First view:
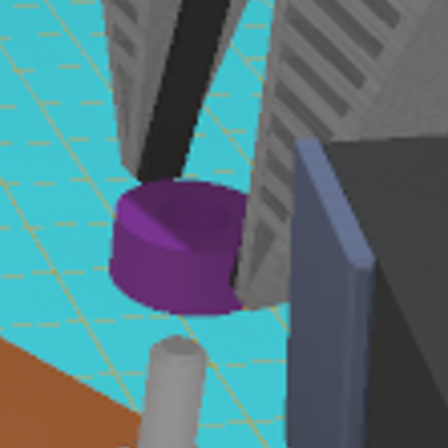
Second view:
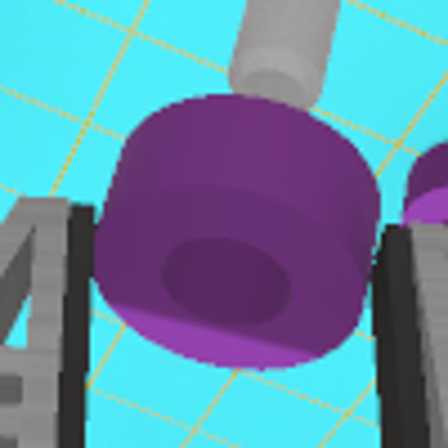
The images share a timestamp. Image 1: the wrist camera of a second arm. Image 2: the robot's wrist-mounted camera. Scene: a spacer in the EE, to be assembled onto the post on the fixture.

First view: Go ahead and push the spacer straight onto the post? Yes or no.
Yes. It's lined up and straight, so guide it straight on.
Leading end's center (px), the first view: (186, 279)
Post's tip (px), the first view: (180, 345)
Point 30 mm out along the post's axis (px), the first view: (214, 97)
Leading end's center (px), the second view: (249, 189)
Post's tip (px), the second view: (272, 93)
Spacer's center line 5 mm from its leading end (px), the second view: (234, 247)
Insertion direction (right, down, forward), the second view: [0.24, -0.74, 0.63]
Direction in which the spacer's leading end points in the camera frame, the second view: [0.24, -0.74, 0.63]
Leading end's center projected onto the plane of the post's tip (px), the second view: (271, 98)
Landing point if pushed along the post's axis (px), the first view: (176, 346)
